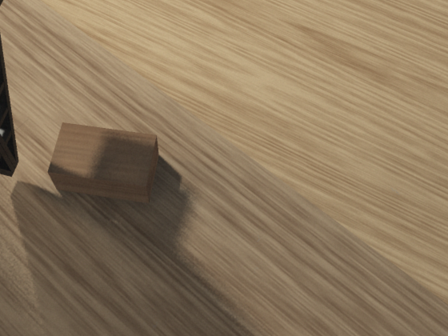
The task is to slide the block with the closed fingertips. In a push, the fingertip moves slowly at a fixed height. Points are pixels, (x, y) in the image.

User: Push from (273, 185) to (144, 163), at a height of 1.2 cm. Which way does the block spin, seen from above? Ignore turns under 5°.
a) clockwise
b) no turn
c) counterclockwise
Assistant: b
